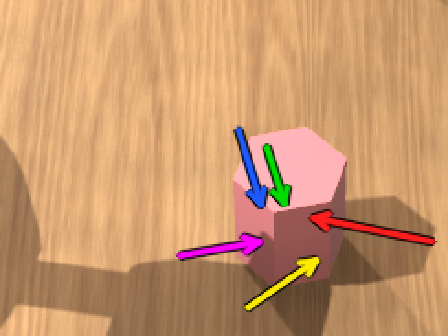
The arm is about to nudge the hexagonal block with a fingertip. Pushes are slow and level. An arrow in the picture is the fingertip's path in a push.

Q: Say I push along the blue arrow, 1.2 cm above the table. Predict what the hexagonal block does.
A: It slides, and turns counterclockwise by about 20° (seen from above).

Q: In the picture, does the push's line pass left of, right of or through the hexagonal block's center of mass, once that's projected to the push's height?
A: Left of it

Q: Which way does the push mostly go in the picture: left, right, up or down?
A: down

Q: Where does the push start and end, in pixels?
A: From (238, 129) to (261, 204)
